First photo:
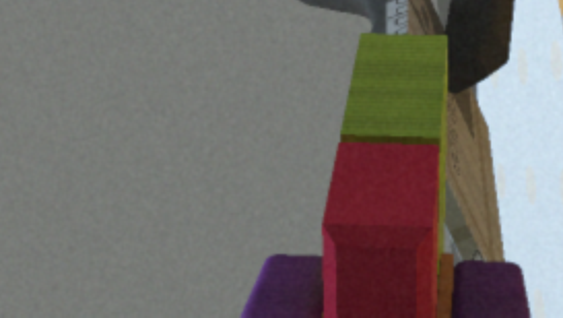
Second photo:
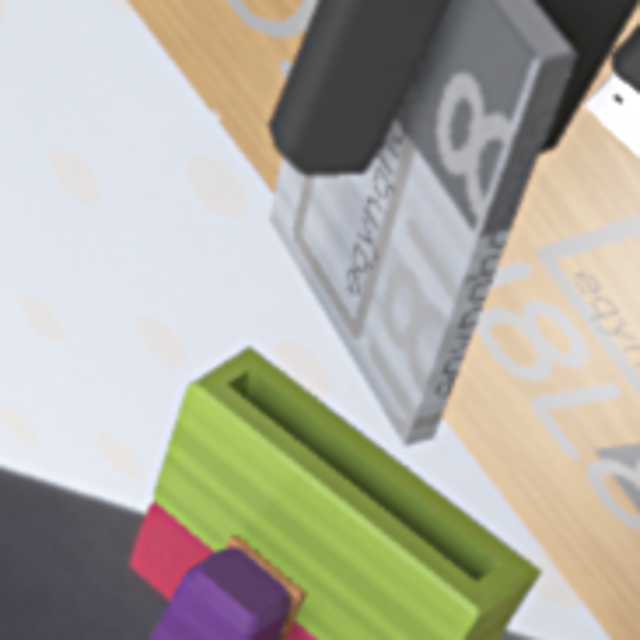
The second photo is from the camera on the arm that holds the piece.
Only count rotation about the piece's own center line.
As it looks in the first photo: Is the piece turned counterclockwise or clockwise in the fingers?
clockwise
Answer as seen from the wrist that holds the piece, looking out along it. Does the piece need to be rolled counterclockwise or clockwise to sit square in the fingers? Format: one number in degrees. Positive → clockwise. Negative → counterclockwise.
11.1
